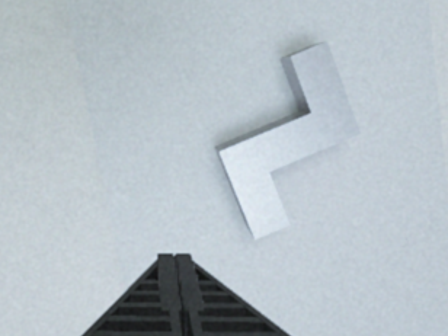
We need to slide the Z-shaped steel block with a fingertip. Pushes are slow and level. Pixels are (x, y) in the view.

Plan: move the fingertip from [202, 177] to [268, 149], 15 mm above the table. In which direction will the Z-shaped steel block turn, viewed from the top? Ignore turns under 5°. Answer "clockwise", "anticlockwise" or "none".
none
